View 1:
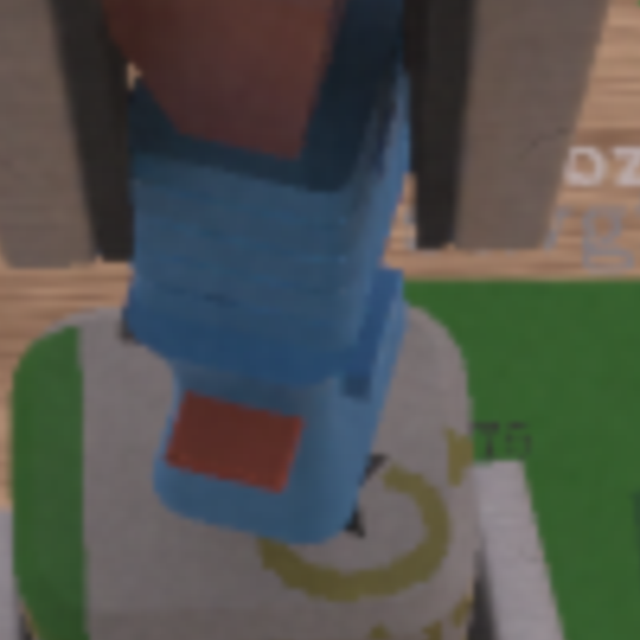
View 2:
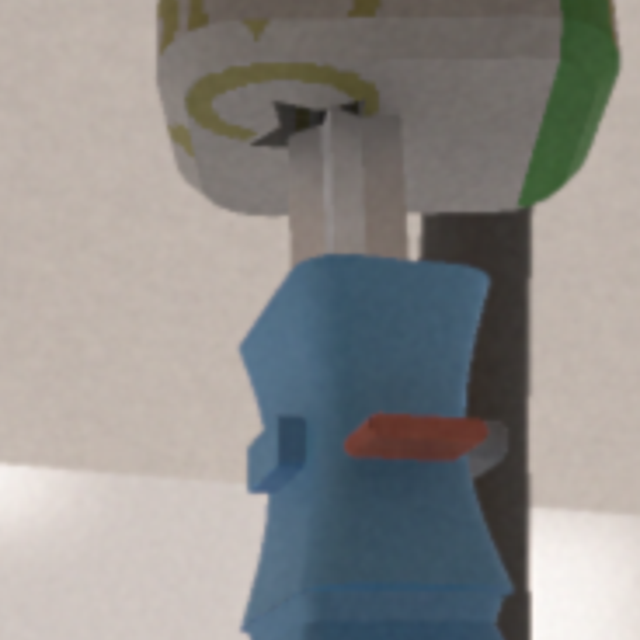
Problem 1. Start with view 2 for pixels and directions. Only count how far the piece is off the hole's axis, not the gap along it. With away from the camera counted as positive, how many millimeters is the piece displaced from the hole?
-1.5 mm
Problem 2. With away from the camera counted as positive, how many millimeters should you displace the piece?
1.5 mm
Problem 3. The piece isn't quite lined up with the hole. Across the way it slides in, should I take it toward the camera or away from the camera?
away
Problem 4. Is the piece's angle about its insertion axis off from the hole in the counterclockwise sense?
No.
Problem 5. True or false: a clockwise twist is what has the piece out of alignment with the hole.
True
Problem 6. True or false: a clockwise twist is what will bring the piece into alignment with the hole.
False
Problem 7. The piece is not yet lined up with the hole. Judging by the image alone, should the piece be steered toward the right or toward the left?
Toward the left
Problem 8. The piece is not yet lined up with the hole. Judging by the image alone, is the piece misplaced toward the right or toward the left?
Toward the right
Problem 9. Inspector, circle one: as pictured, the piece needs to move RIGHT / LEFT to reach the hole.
Left
